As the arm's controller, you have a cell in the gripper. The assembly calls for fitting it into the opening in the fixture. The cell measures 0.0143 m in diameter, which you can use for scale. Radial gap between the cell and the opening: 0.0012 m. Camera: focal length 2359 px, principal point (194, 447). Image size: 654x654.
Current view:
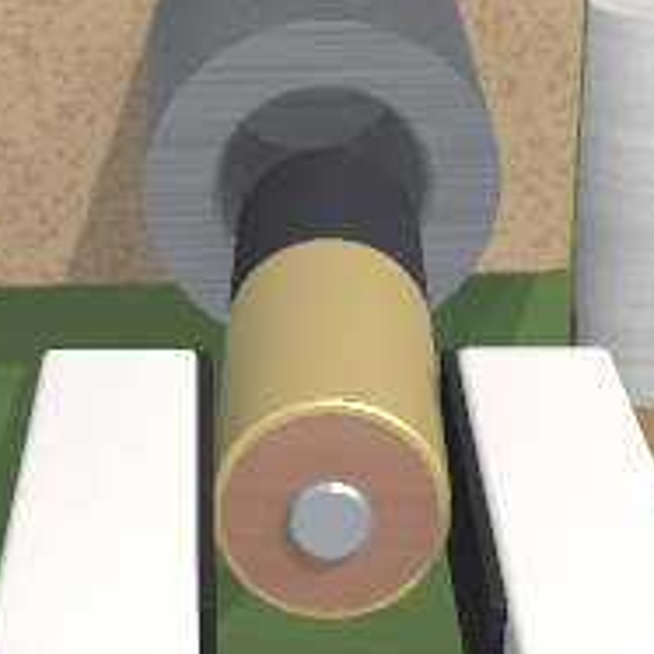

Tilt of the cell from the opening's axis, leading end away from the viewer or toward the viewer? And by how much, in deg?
7° away
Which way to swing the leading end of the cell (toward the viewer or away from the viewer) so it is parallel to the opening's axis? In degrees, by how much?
7° toward
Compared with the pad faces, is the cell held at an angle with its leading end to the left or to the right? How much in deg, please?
3° right
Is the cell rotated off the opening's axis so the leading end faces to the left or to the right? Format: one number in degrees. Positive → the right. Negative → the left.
+2
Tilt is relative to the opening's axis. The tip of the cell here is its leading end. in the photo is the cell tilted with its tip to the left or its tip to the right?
right
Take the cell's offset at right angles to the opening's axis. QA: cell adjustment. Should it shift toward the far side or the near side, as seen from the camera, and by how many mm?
Near side, 1.6 mm
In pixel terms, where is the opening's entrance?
(322, 190)
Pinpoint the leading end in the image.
(327, 235)
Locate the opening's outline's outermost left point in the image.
(219, 203)
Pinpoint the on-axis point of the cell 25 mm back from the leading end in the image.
(328, 355)
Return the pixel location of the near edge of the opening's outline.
(311, 94)
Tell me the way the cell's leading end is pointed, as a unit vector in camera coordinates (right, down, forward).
[0.05, -0.41, 0.91]
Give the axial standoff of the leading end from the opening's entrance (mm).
4.9
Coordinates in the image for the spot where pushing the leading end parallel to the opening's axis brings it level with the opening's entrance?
(324, 208)
